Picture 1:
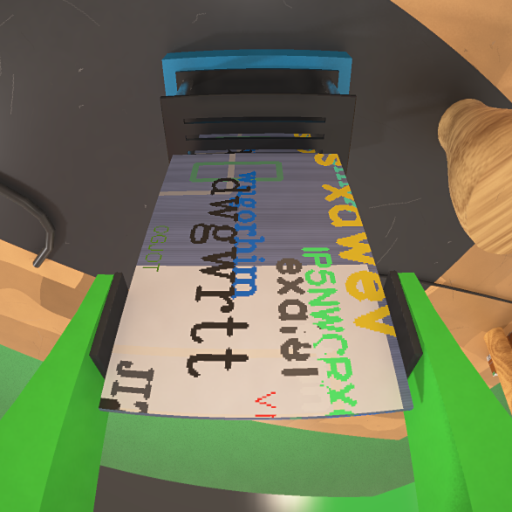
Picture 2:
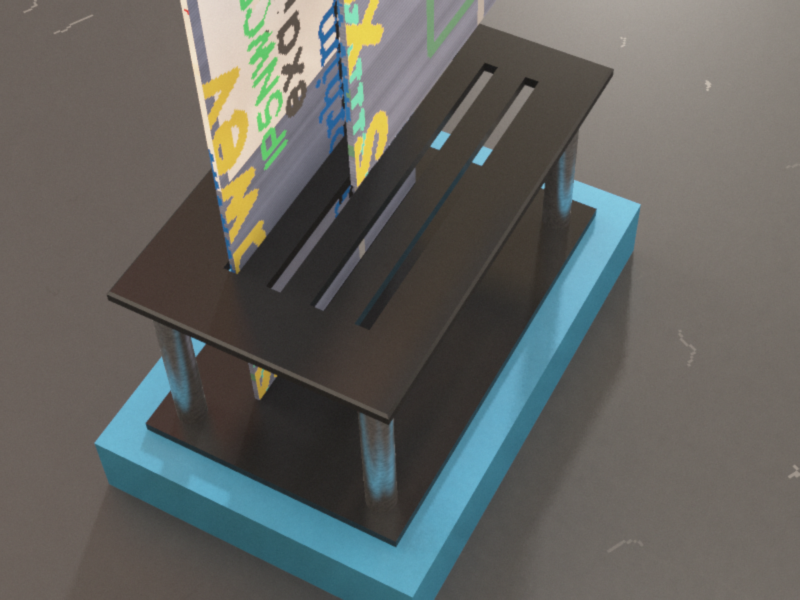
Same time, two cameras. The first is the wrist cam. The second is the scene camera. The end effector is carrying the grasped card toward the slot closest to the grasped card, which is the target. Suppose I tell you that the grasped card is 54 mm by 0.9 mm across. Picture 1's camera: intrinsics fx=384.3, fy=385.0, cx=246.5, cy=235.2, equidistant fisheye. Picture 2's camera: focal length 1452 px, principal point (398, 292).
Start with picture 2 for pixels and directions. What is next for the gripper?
It's lined up and straight, so guide it straight in.
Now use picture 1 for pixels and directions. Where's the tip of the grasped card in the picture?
(255, 154)
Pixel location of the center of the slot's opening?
(254, 119)
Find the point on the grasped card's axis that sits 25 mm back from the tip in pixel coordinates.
(255, 198)
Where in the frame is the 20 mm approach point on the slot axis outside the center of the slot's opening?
(254, 142)
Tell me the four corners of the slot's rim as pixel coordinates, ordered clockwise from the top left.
(183, 118), (325, 117), (325, 122), (184, 124)
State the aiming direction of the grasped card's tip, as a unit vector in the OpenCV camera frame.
[0.01, -0.65, 0.76]
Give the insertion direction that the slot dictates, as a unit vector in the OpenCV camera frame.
[0.01, -0.65, 0.76]
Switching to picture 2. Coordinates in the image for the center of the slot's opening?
(452, 194)
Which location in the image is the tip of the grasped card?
(453, 54)
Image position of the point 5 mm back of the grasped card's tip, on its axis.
(453, 25)
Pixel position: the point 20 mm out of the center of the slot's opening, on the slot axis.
(453, 98)
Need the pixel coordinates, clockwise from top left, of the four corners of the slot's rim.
(525, 76), (539, 81), (369, 330), (354, 323)
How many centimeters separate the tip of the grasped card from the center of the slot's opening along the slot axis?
2.83 cm
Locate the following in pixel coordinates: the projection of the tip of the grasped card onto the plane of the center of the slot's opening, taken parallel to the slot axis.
(452, 194)
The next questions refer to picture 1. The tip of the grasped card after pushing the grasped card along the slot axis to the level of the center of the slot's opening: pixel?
(254, 119)
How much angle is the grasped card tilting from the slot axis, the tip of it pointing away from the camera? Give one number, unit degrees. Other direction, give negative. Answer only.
0
